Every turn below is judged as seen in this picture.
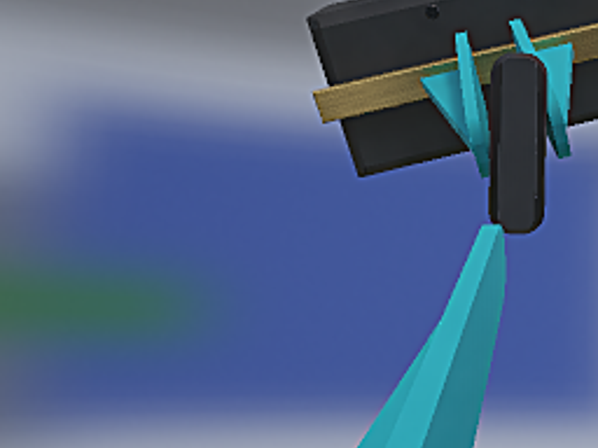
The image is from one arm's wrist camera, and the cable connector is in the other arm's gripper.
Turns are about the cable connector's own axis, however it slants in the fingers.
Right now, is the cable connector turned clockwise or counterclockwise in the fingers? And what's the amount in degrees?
Clockwise, 16°
